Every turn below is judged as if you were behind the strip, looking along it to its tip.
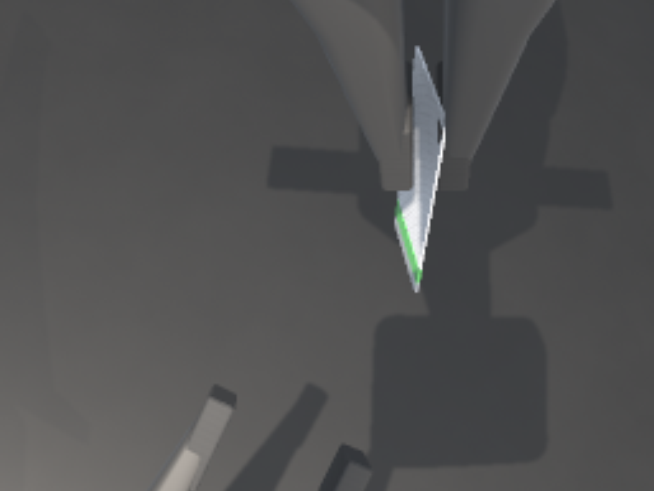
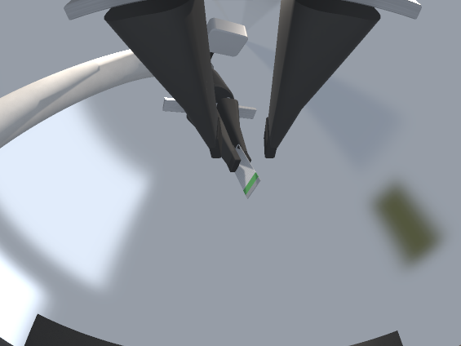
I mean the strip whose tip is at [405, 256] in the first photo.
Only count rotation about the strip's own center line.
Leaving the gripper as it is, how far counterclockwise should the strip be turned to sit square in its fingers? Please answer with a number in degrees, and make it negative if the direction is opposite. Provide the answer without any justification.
-15
